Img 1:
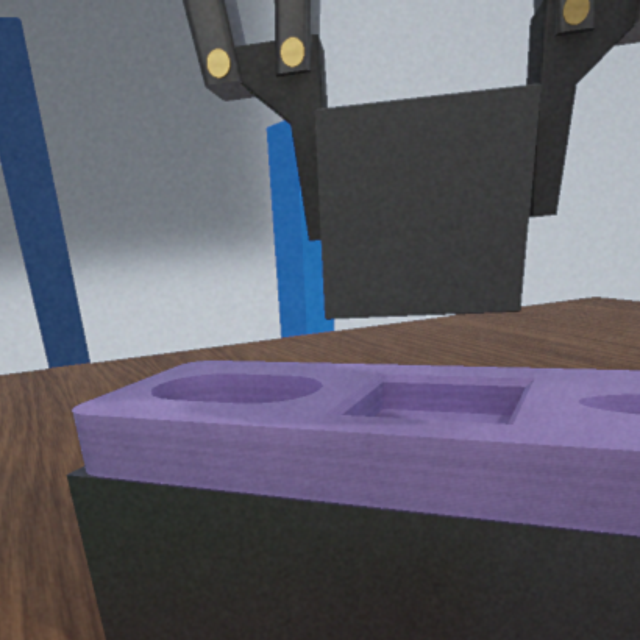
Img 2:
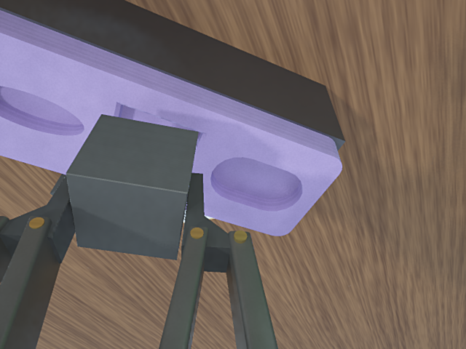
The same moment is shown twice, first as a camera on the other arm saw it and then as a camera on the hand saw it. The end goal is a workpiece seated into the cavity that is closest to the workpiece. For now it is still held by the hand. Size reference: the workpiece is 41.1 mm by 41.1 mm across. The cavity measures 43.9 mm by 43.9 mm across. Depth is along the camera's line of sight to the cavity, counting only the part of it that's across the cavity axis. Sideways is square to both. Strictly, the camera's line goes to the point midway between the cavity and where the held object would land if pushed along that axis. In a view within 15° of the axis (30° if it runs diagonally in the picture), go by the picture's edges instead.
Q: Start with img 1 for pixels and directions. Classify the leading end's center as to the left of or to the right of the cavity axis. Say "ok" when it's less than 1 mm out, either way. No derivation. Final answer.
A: Left
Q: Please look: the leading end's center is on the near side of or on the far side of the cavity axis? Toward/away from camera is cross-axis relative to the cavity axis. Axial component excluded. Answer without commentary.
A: Near side
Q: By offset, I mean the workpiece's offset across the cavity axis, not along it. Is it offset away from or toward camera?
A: Toward
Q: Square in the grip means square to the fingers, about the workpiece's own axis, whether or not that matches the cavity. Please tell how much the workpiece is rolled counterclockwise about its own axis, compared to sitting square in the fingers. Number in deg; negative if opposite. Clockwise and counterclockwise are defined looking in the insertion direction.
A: -6
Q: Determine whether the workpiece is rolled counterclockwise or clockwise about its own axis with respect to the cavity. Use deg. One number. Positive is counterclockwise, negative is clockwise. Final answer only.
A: 11
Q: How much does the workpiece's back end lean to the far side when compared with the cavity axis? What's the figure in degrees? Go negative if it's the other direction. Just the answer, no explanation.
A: -1
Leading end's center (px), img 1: (424,302)
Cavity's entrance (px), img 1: (435,395)
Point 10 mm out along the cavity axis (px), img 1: (437,358)
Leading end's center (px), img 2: (149,159)
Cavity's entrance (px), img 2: (152,151)
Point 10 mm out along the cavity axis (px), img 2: (148,163)
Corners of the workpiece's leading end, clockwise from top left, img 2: (101,113), (198,131), (187,196), (105,183)
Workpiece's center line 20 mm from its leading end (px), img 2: (139,188)
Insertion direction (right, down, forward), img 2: [0.03, -0.67, 0.74]
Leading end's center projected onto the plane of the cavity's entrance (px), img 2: (160,126)
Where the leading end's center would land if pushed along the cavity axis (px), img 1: (420,412)
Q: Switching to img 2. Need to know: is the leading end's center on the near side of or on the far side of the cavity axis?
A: Near side
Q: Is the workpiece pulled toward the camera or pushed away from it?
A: pulled
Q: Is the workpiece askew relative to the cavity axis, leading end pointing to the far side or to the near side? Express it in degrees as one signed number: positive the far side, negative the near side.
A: 1
